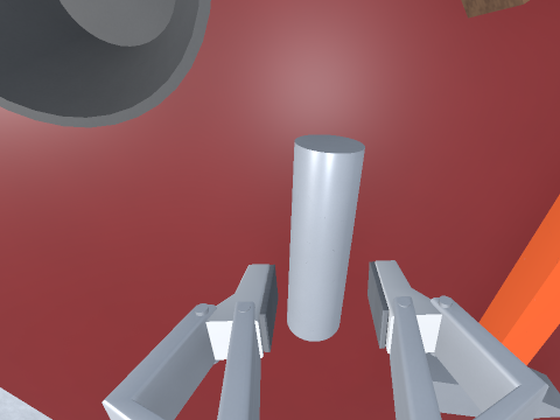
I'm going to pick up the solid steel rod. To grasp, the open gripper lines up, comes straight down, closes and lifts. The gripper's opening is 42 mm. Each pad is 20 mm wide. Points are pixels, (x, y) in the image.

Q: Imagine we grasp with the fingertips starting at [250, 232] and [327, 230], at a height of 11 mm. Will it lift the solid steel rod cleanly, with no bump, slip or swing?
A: No
